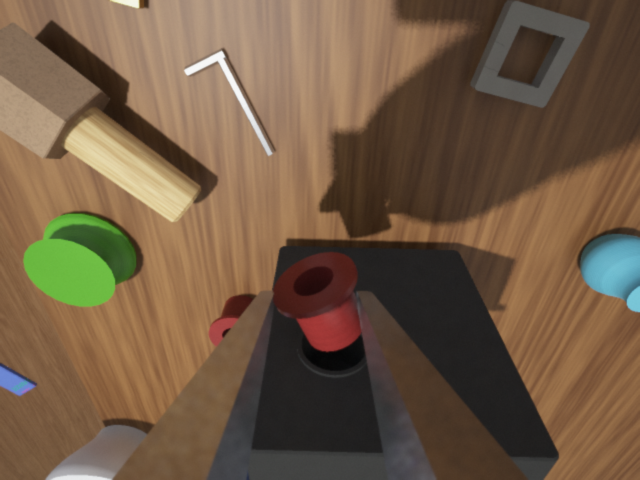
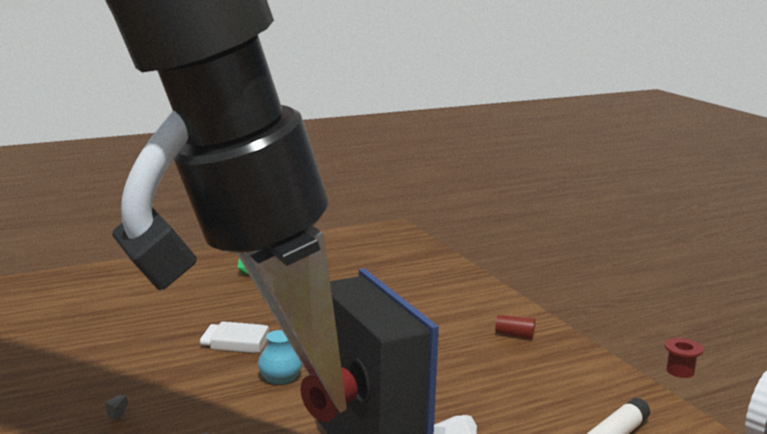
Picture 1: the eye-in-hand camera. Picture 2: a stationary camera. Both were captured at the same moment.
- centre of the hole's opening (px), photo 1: (334, 343)
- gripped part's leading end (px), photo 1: (335, 326)
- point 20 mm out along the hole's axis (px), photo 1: (336, 301)
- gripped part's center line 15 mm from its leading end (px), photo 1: (320, 295)
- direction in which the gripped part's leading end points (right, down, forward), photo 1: [0.35, 0.79, 0.51]
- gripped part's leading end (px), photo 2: (344, 384)
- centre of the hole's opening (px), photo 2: (358, 381)
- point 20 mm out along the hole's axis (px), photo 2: (326, 388)
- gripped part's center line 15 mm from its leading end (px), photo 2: (325, 394)
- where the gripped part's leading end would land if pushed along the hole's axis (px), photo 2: (357, 381)
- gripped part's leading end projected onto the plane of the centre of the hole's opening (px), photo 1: (334, 343)
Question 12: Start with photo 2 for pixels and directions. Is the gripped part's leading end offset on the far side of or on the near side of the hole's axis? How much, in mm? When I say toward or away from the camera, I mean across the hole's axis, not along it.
far side, 0.1 mm
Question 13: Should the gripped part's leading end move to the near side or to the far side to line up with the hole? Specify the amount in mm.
near side, 0.1 mm
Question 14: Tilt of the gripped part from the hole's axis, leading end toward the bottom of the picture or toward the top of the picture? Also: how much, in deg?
up, 12°
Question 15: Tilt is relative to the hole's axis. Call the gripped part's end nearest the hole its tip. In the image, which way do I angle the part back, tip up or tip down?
Tip down
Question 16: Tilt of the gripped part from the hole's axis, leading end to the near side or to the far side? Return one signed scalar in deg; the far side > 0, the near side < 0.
18
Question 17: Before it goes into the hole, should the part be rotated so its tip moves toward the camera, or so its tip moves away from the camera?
It should be rotated so its tip moves toward the camera.
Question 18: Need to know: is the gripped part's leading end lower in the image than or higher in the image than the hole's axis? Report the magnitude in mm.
higher, 0.1 mm
